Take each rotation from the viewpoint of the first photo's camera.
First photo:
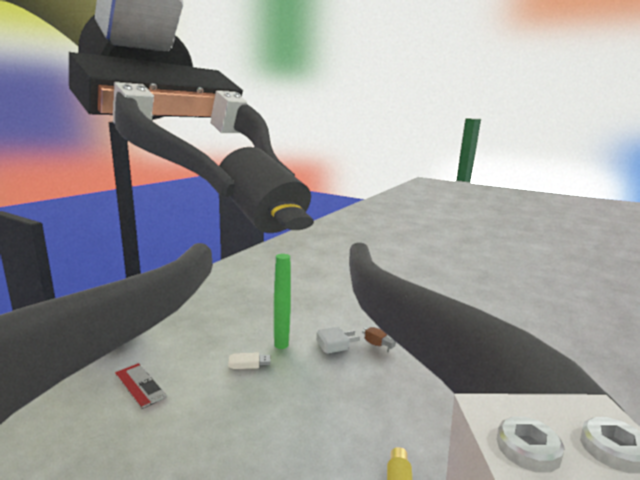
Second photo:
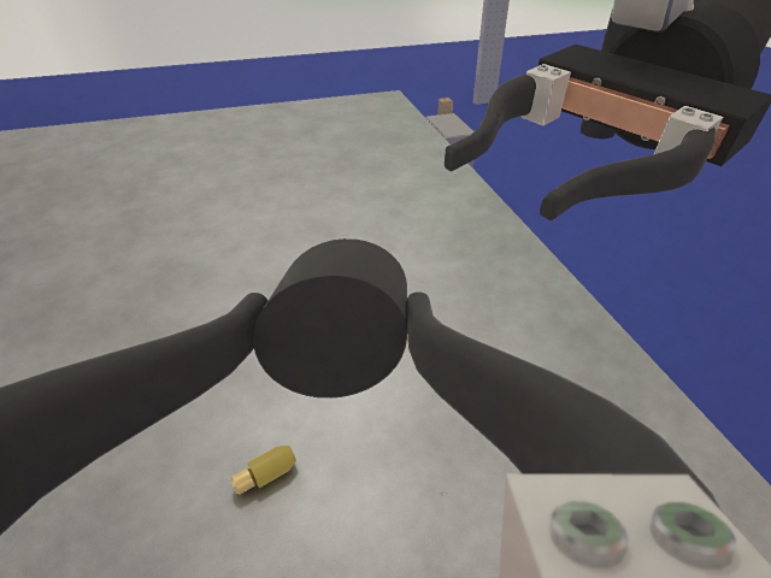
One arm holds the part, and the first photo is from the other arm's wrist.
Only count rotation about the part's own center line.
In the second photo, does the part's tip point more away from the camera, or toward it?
away
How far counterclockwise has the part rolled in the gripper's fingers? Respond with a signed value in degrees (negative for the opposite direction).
-11
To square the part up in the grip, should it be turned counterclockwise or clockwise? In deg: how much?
counterclockwise, 11°
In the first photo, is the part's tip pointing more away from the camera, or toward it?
toward
